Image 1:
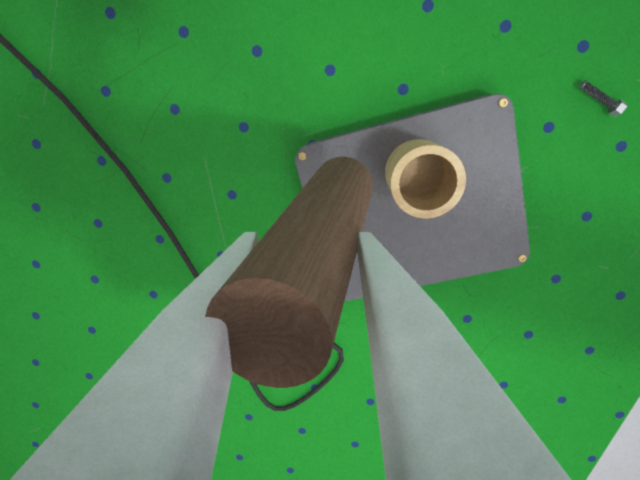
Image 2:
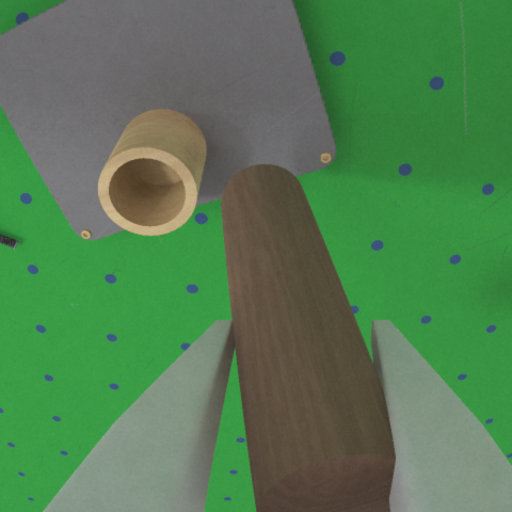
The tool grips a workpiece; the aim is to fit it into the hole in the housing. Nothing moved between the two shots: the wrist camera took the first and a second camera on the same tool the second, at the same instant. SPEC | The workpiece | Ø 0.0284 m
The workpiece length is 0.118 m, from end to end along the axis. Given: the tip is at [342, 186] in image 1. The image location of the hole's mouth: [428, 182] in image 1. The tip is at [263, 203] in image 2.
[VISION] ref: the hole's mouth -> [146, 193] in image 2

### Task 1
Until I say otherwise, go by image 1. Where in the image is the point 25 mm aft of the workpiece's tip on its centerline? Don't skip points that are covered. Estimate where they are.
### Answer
[334, 202]
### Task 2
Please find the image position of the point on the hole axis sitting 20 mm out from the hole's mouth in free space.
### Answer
[435, 191]
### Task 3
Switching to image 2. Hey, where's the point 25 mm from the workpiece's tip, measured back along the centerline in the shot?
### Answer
[271, 238]
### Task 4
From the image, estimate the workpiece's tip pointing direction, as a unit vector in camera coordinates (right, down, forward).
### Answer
[-0.19, -0.62, 0.76]
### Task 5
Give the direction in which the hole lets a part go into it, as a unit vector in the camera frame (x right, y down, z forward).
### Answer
[-0.08, -0.69, 0.72]
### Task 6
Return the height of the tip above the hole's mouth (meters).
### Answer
0.013 m
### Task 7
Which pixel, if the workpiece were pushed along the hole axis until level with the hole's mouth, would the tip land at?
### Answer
[263, 185]
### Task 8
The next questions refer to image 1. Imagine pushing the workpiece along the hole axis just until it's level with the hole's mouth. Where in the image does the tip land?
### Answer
[343, 181]
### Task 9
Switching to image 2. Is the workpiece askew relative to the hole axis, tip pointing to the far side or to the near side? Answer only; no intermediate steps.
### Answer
far side
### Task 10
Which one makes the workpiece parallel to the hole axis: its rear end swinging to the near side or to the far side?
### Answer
far side
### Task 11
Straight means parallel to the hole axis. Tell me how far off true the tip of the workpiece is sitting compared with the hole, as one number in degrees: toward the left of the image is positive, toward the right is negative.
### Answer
5°
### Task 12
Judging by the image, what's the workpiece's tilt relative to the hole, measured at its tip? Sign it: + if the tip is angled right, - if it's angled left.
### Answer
-5°
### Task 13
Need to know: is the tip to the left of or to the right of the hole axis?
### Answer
right
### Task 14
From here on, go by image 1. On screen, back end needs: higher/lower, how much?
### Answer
Higher, 5°
